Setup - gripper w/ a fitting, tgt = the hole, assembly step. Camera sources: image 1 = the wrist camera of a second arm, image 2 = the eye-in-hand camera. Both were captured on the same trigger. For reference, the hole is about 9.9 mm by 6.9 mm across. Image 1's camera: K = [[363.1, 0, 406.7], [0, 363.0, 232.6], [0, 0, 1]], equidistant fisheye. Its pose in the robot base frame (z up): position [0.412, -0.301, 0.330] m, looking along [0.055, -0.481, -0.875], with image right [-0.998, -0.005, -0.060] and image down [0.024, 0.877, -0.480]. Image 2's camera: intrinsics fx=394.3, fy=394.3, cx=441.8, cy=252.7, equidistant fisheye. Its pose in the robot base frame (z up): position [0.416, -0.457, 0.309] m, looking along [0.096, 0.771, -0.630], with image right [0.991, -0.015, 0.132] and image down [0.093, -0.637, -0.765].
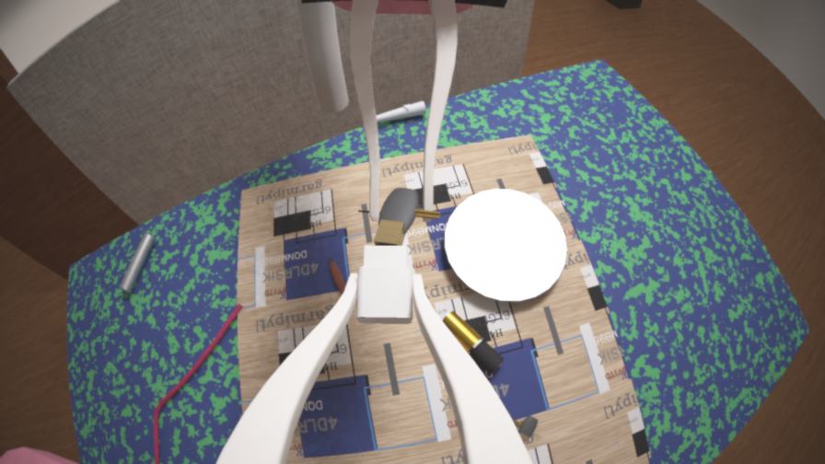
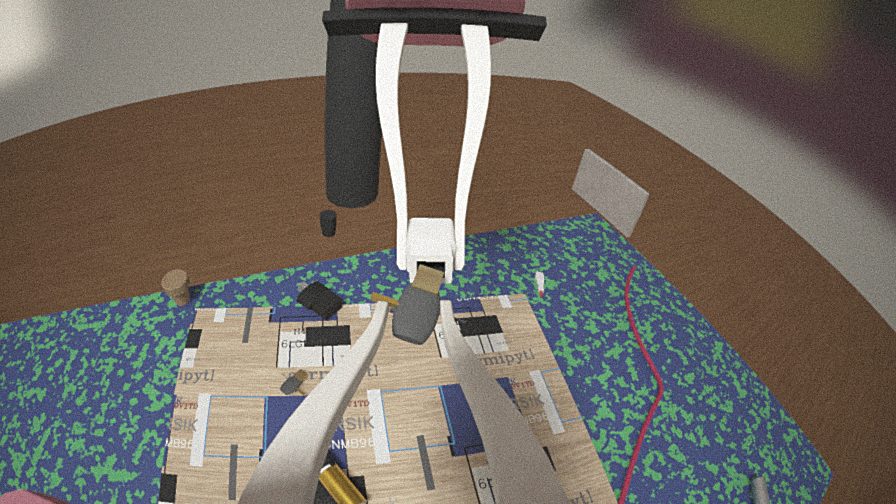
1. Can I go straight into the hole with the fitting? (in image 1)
No. Tilt the fitting's rear end 15.0 degrees to the left and 13.1 degrees nearer to the camera, pivoting on its tip. Roll it 11.9 degrees anticlockwise, as seen from its rear end. Then push it straight in.
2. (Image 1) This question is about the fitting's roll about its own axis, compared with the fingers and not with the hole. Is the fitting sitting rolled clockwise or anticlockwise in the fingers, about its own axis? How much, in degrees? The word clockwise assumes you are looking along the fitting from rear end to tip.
clockwise, 10.1 degrees
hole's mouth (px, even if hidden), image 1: (385, 251)
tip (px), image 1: (386, 247)
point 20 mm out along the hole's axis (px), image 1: (386, 199)
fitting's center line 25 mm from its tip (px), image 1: (404, 195)
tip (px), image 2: (430, 273)
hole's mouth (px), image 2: (430, 269)
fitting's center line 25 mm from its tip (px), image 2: (409, 333)
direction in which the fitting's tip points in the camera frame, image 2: [0.23, -0.70, 0.68]
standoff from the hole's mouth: 1.7 mm
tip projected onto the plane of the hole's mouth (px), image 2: (430, 270)
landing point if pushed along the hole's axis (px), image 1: (386, 251)
